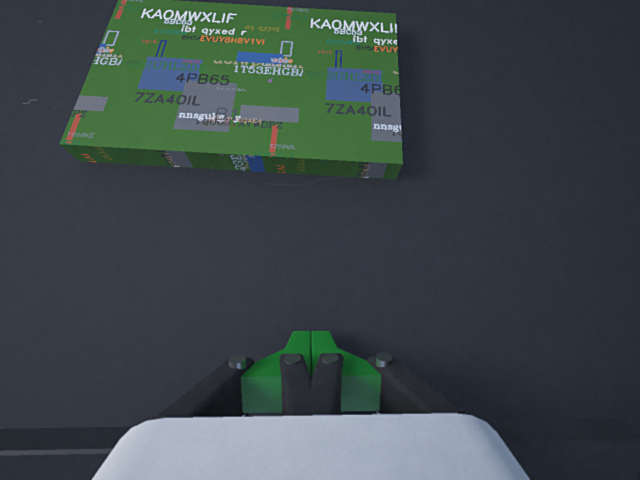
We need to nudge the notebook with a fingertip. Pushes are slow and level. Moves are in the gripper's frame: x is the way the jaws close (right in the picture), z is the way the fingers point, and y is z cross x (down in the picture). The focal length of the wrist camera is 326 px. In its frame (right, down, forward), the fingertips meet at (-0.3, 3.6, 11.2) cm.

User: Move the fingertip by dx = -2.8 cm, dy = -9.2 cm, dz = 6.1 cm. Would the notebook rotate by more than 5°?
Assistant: No.

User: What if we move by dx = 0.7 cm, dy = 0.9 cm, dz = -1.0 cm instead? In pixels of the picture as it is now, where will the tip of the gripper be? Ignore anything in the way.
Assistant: (332, 387)

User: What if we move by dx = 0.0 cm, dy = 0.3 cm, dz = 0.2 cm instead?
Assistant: (311, 349)

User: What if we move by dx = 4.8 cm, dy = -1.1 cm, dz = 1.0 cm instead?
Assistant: (440, 302)

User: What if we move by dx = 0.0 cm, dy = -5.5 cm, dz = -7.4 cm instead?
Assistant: (311, 221)

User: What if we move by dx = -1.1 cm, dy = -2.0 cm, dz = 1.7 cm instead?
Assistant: (281, 274)
